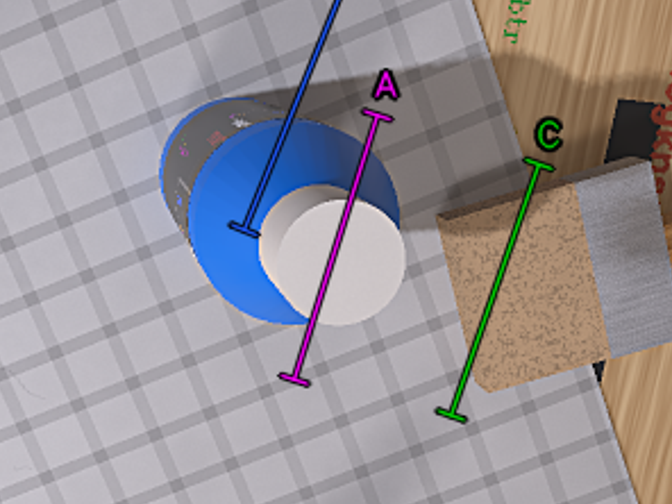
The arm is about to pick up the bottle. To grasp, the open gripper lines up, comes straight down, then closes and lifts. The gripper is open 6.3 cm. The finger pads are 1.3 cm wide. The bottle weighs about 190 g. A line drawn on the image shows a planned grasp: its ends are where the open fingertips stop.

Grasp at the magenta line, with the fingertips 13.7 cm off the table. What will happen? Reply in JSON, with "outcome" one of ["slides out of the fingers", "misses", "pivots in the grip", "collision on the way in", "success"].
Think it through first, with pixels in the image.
Open fingertips: [294, 379] and [377, 115]
Way in: clear.
The fingers overlap it by 1.0 cm from their tips.
Width at the pads: 2.7 cm
Once gripped, the pads press on it head-on.
Weight: about 190 g
Center of mass: [266, 200], 0.2 cm horizontally from the middle of where it's gripped
The pads can hold that.
Answer: {"outcome": "success"}
